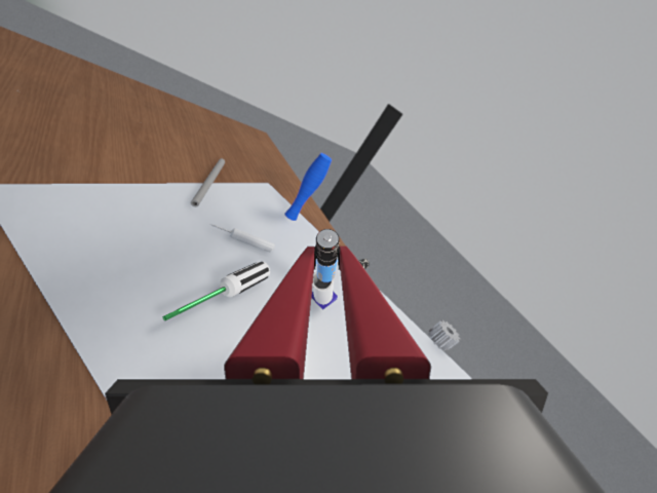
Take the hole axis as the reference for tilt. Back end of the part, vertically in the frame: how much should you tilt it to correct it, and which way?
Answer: 9°, down
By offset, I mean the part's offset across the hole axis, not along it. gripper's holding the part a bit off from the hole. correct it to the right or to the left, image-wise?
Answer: to the left
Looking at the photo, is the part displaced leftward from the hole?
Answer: No
